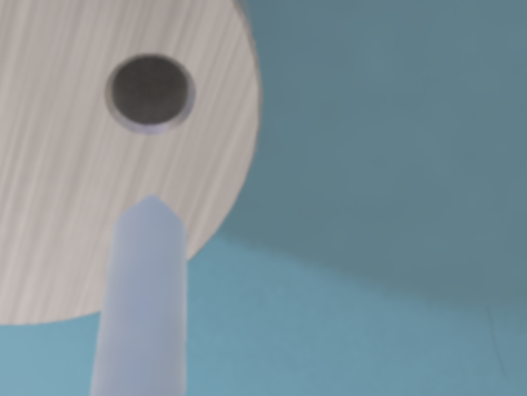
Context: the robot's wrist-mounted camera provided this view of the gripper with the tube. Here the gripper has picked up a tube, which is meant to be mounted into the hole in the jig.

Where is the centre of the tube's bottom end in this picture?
(152, 202)

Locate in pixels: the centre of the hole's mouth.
(150, 94)

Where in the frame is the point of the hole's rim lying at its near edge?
(149, 59)

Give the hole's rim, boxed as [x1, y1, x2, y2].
[111, 59, 189, 128]

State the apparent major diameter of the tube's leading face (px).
18 px

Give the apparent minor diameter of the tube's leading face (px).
15 px

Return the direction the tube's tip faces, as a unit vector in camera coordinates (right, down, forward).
[0.06, -0.49, 0.87]

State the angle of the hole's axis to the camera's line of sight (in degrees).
27°

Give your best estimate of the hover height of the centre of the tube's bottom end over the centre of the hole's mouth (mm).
26.8 mm

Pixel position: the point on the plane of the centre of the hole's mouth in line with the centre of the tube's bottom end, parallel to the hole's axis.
(151, 105)

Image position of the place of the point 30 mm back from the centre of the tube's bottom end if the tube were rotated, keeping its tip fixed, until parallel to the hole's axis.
(153, 355)

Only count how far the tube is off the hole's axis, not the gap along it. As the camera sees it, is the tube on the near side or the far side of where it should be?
the far side

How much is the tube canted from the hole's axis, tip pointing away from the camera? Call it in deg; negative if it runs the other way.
3

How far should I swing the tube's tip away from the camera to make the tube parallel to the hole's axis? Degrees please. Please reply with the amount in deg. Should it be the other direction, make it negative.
-3

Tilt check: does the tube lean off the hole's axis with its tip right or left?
Right

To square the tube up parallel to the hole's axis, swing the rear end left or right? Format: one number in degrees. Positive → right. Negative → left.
2
